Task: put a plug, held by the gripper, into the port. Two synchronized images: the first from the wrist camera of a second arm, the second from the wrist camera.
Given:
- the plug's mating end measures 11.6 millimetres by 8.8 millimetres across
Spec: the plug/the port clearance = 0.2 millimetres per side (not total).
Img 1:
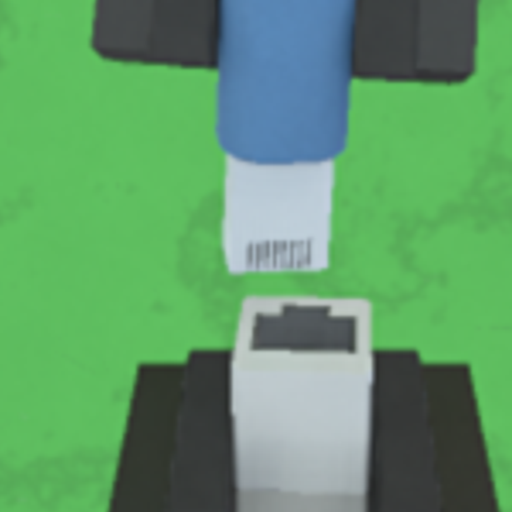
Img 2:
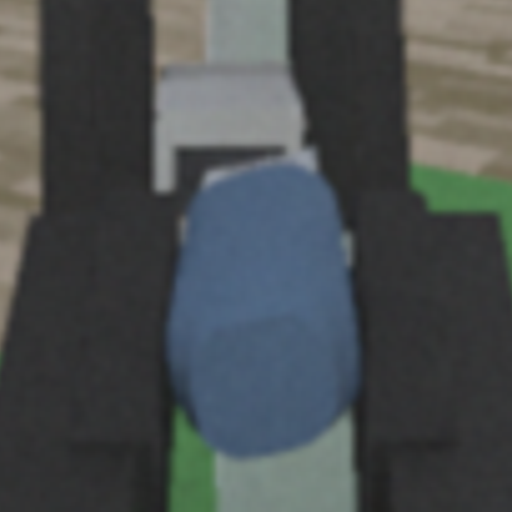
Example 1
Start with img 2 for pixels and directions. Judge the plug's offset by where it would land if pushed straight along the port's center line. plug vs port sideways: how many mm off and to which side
3.8 mm, right
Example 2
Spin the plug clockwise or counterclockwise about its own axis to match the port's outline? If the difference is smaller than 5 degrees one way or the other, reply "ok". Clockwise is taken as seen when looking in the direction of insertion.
clockwise
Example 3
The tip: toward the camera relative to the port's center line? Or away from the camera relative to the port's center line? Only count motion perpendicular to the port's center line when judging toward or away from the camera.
toward
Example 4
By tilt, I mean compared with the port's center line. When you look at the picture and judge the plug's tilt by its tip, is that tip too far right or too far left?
The tip is too far right.
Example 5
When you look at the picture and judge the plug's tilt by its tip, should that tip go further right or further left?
The tip should go further left.
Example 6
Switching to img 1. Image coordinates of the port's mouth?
[304, 332]
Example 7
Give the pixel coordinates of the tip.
[274, 257]
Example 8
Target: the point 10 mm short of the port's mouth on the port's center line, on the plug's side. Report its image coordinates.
[304, 259]
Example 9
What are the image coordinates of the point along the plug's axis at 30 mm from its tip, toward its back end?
[286, 17]
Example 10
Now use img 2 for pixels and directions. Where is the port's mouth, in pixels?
[229, 181]
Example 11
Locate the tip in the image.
[265, 191]
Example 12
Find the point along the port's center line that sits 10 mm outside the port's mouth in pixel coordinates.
[231, 208]
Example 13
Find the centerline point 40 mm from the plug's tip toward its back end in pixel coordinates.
[264, 340]
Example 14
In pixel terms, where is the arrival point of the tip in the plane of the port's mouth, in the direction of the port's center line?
[261, 161]
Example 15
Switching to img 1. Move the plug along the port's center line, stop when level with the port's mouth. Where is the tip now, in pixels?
[274, 342]
